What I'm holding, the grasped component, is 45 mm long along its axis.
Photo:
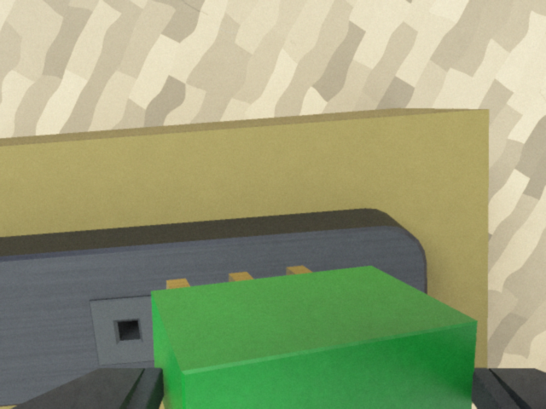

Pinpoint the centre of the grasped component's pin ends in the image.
(237, 281)
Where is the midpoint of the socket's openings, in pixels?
(178, 327)
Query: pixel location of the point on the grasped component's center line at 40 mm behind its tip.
(327, 378)
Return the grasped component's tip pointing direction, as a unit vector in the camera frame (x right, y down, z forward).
[-0.34, -0.16, 0.93]
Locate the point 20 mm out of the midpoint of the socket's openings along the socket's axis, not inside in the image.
(163, 370)
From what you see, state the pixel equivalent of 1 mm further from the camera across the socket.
3.9
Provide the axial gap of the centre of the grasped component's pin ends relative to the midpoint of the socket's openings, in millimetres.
18.3 mm
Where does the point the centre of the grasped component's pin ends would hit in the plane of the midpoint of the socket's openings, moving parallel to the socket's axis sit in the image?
(240, 254)
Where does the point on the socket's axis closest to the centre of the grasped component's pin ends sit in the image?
(165, 366)
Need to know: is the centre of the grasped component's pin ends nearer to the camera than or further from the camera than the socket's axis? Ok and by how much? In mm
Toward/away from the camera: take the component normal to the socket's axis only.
Nearer, 21.0 mm
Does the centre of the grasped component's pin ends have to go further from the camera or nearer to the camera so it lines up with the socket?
Further
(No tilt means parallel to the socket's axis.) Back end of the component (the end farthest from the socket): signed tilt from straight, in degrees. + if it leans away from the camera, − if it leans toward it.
-6°
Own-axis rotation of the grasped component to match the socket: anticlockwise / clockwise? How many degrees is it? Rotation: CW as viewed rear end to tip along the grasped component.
Anticlockwise, 4°
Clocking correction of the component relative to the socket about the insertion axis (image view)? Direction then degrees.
CCW 4 deg
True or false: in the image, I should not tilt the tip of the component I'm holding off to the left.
True
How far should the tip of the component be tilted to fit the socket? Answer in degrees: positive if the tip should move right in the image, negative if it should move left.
+17°
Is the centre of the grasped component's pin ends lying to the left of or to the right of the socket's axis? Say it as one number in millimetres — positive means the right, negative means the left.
9.7
